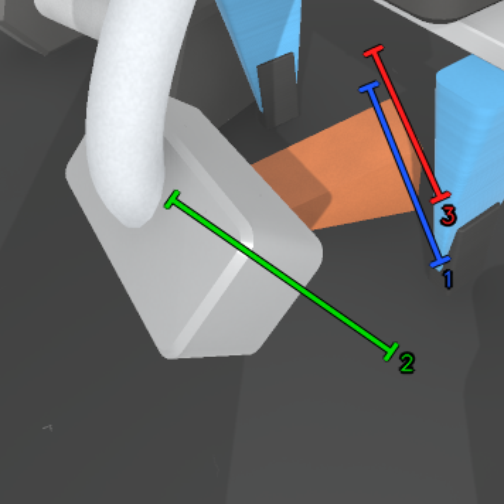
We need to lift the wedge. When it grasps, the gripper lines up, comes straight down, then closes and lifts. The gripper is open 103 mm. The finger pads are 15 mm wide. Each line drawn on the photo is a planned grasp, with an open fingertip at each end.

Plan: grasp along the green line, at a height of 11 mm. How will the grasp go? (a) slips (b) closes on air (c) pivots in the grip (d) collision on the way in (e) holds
b
